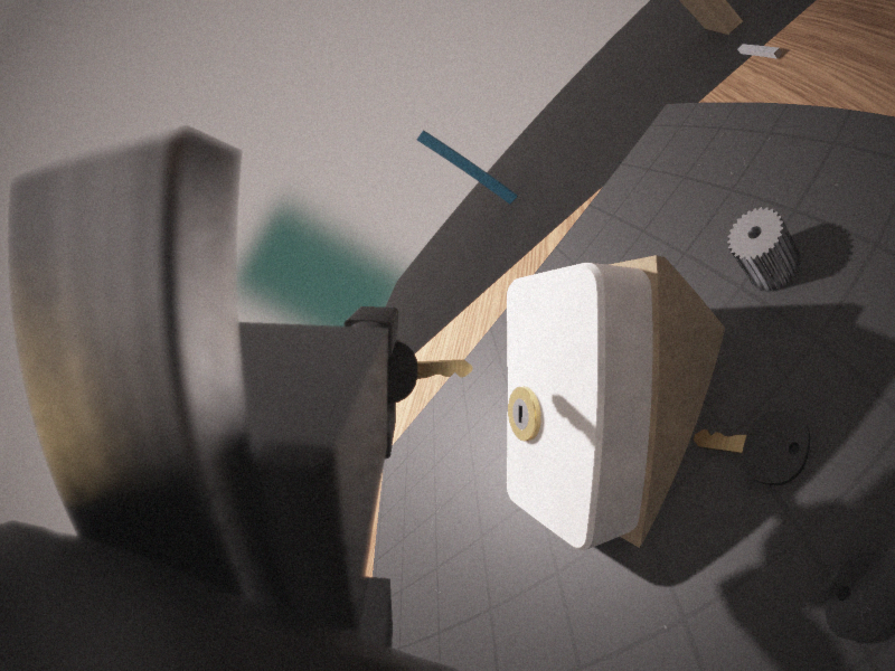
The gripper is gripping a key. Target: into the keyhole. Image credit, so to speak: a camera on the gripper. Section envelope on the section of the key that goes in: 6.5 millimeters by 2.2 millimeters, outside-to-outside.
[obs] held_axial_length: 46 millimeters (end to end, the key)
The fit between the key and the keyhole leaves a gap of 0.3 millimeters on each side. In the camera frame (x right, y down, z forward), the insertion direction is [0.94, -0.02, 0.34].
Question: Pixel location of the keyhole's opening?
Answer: (520, 414)

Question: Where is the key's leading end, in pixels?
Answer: (471, 367)

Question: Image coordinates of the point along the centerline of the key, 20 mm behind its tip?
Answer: (421, 370)

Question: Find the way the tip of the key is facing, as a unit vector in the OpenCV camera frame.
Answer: [0.94, -0.02, 0.34]

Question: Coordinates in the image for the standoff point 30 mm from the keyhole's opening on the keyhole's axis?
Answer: (449, 422)

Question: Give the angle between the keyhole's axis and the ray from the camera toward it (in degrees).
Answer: 60

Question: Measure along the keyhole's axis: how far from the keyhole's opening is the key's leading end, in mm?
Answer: 18.4 mm

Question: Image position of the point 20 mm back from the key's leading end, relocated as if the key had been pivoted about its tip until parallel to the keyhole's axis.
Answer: (421, 370)

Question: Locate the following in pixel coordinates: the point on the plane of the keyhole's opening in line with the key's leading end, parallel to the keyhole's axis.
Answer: (512, 365)

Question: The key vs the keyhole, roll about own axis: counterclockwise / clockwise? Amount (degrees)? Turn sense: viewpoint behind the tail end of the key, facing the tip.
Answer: Can't tell exactly from this view: probably between 17° clockwise and 14° counterclockwise. I'd look again from closer, or from another side.

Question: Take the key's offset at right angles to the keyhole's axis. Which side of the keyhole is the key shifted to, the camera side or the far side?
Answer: The far side, 2.8 mm.
